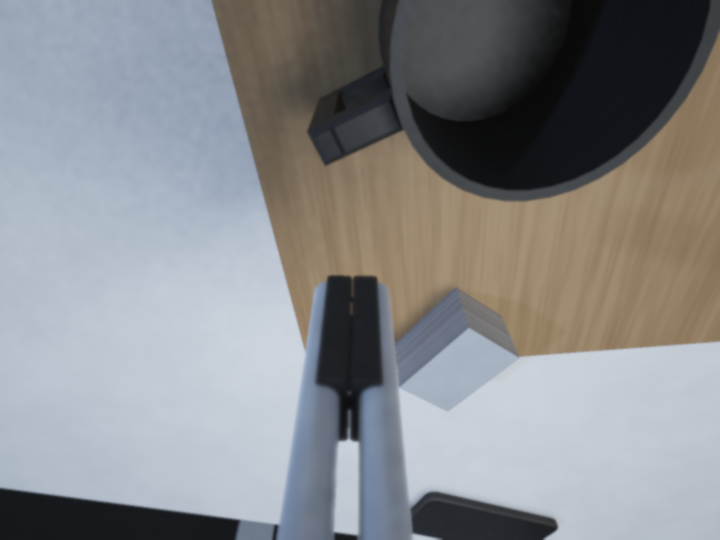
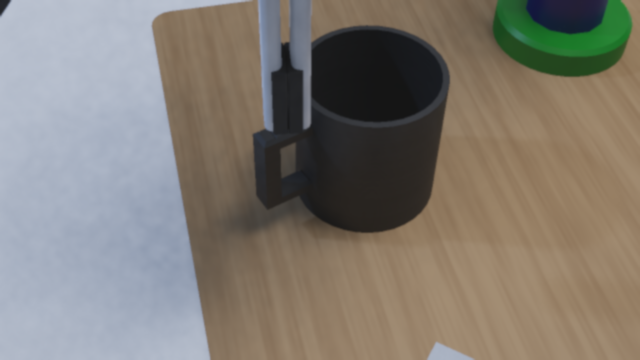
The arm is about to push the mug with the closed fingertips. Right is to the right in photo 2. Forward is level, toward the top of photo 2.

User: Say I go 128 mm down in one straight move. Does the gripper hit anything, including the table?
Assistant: Yes
